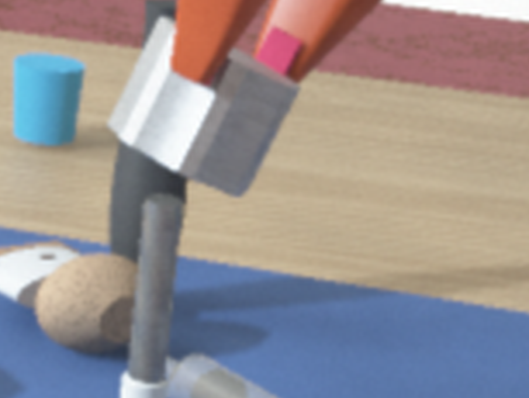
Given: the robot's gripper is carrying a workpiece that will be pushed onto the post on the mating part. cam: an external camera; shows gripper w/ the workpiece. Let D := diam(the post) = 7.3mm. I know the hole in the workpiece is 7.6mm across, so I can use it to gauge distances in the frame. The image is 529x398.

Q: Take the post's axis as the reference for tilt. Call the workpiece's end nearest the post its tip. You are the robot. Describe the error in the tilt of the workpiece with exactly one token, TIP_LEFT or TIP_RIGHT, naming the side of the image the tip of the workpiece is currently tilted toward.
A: TIP_LEFT

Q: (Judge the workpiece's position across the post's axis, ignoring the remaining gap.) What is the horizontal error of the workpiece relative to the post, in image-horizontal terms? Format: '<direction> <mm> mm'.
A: right 2 mm

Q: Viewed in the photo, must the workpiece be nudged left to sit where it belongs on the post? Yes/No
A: Yes

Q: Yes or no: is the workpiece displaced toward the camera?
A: No

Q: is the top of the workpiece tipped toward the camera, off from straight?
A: no

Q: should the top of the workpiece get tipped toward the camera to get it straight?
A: yes

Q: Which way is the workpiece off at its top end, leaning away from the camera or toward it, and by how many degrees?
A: Away from the camera, 8°
